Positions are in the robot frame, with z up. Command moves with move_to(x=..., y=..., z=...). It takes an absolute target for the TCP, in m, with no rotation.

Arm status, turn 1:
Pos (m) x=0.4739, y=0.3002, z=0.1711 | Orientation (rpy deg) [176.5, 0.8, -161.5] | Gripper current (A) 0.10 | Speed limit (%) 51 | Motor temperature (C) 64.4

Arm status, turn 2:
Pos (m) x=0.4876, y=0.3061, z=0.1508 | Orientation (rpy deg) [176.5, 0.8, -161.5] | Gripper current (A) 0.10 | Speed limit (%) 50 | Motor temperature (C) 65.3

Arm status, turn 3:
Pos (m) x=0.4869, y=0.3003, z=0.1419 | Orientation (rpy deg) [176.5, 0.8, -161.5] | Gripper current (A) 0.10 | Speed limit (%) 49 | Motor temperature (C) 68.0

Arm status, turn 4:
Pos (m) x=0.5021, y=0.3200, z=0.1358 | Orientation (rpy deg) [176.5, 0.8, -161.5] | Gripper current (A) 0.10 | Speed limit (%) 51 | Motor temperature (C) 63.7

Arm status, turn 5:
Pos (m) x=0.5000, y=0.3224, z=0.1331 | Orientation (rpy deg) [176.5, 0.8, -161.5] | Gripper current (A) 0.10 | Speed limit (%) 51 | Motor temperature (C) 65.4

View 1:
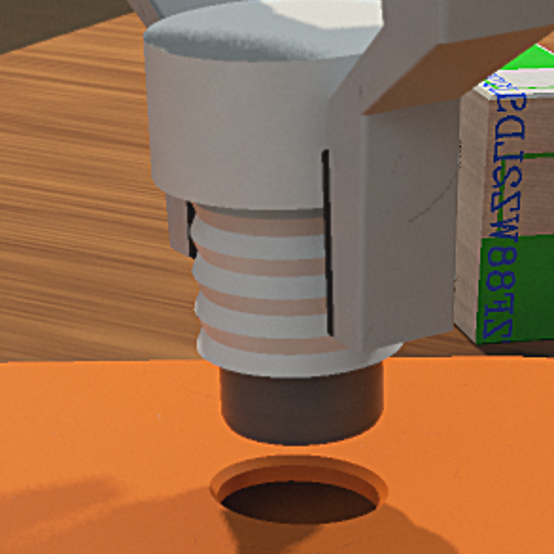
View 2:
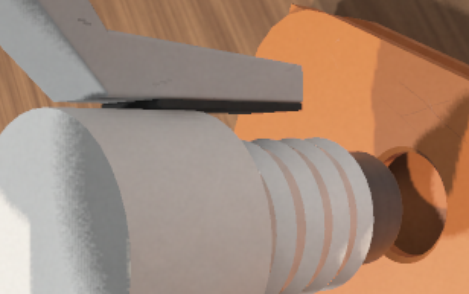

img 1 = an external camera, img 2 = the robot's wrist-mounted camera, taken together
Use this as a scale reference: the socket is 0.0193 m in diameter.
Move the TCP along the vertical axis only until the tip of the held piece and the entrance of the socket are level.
move_to(x=0.5000, y=0.3224, z=0.1237)
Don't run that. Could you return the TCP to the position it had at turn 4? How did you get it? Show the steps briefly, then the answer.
Now at x=0.5000, y=0.3224, z=0.1331
Move by x=0.0021, y=-0.0024, z=0.0027
x: 0.5000 + 0.0021 = 0.5021
y: 0.3224 - 0.0024 = 0.3200
z: 0.1331 + 0.0027 = 0.1358
=> move_to(x=0.5021, y=0.3200, z=0.1358)
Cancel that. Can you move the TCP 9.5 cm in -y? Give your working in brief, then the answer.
Now at x=0.5000, y=0.3224, z=0.1331
Move by x=0.0000, y=-0.0950, z=0.0000
x: 0.5000 + 0.0000 = 0.5000
y: 0.3224 - 0.0950 = 0.2274
z: 0.1331 + 0.0000 = 0.1331
=> move_to(x=0.5000, y=0.2274, z=0.1331)
